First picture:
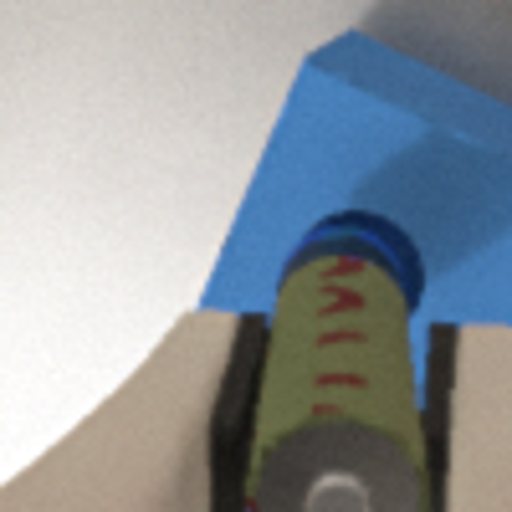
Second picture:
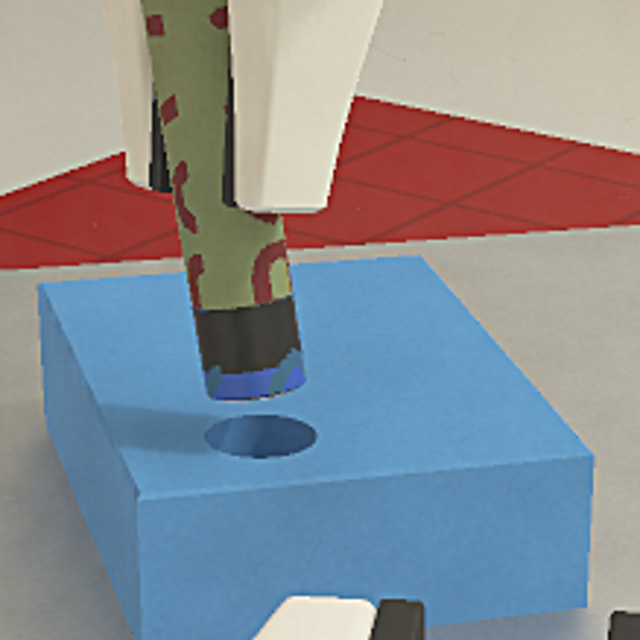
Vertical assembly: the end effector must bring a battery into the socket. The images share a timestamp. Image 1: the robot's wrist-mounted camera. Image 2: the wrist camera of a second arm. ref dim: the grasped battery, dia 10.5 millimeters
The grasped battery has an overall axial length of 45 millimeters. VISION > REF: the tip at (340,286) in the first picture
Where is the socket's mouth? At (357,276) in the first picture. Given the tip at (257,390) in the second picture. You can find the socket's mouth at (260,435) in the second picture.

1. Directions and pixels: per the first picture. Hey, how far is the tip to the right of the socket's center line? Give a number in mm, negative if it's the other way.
0
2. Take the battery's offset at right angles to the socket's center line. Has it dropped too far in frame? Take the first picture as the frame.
No
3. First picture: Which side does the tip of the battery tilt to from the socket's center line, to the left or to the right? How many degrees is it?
Left, 13°
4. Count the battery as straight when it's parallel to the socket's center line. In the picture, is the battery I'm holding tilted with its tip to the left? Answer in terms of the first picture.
Yes
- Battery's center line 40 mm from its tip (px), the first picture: (338,472)
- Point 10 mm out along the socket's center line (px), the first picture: (331,310)
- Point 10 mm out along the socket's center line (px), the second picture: (259,346)
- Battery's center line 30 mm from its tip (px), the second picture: (210,99)
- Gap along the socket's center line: 5 mm
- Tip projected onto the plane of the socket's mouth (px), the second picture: (257,438)
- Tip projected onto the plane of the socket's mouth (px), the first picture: (354,269)
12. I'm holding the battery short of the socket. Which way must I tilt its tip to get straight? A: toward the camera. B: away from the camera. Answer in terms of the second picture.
B
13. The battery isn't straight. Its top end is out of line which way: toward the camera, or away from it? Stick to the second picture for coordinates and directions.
away
